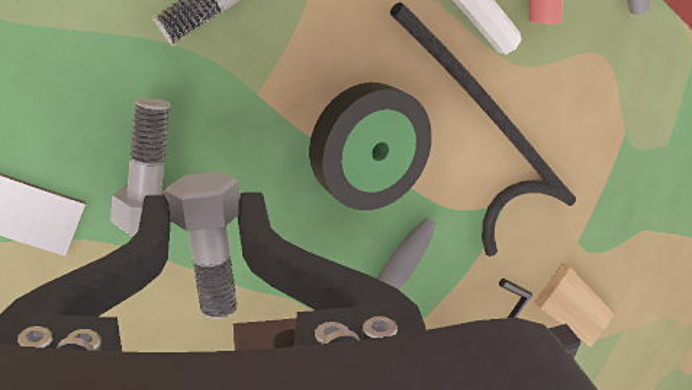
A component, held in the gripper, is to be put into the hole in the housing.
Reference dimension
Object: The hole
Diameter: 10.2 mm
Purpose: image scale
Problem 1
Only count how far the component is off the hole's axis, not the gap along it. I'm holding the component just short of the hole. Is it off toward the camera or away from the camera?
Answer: It's off away from the camera.

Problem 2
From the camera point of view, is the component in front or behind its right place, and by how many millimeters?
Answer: Behind, 13.6 mm

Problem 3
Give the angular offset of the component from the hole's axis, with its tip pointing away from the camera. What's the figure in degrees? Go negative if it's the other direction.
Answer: -5

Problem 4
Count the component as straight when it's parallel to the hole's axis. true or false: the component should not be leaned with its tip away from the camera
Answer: false

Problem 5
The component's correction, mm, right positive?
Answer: 18.7 mm

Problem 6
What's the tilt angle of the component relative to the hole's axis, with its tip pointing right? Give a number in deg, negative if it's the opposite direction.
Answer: 5

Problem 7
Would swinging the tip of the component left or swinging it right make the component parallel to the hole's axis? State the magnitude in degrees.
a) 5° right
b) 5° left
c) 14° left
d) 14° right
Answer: b

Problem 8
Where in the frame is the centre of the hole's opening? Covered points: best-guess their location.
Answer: [293, 342]

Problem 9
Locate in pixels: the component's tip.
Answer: [219, 309]

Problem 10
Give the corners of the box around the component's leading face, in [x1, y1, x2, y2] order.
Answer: [201, 299, 237, 319]

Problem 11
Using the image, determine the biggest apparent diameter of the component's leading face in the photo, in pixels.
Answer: 36 px

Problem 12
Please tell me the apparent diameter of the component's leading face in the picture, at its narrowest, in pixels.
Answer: 19 px

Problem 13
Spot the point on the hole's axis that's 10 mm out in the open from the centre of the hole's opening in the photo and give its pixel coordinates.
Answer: [294, 311]

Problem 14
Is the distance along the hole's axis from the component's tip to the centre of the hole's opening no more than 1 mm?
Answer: Yes

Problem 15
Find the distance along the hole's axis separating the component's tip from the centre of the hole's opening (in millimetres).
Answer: 0.7 mm

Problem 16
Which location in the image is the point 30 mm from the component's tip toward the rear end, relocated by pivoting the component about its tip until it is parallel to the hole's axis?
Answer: [213, 212]

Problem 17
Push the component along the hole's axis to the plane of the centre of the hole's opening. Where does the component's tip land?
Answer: [219, 311]
